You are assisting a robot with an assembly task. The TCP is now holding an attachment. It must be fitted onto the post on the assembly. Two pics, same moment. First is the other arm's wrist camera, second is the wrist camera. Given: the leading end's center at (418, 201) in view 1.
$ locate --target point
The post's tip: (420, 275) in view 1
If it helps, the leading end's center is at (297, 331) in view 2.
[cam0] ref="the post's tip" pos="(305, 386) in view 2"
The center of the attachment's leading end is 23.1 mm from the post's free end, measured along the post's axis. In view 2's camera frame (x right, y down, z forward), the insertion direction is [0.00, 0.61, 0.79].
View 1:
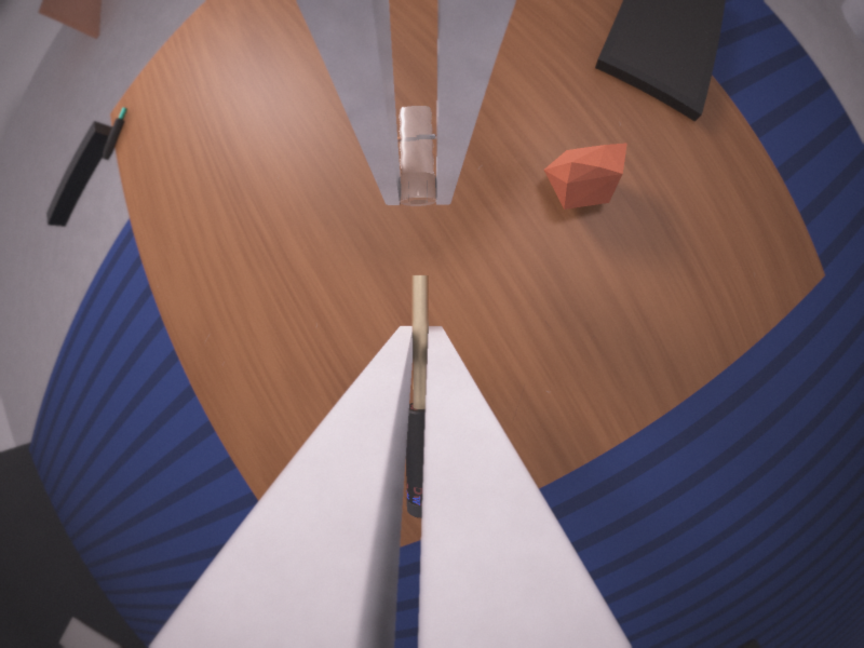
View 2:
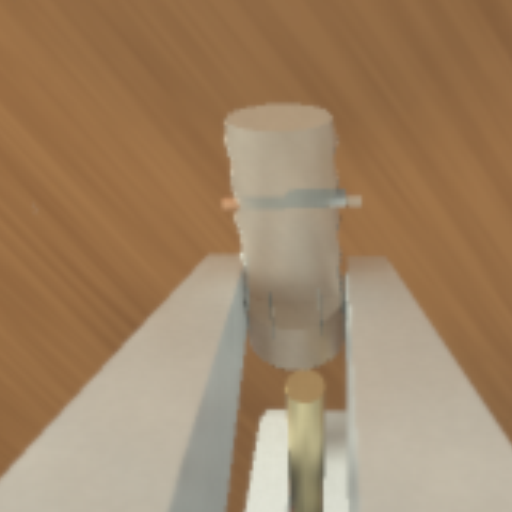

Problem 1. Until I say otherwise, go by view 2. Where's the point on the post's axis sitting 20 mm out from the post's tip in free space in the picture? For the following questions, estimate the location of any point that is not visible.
(302, 302)
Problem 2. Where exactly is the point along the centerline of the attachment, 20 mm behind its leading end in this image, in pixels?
(287, 215)
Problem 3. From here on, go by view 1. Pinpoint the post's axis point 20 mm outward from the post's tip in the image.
(420, 215)
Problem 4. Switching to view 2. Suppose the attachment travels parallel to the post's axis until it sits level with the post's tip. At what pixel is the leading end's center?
(301, 426)
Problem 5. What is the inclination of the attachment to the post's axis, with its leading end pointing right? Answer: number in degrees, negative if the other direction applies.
2
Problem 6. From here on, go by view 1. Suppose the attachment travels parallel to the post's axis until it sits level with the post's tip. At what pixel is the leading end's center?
(418, 275)
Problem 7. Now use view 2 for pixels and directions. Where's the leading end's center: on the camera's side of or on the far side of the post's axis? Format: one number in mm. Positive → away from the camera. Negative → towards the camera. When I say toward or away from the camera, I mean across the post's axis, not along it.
-6.3
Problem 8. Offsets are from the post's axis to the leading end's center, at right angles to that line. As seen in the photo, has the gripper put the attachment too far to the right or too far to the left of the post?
It has put it too far to the left.
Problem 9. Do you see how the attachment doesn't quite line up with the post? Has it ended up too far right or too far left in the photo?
It's ended up too far left.
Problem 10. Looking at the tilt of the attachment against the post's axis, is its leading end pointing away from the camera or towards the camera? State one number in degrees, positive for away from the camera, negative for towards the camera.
-3
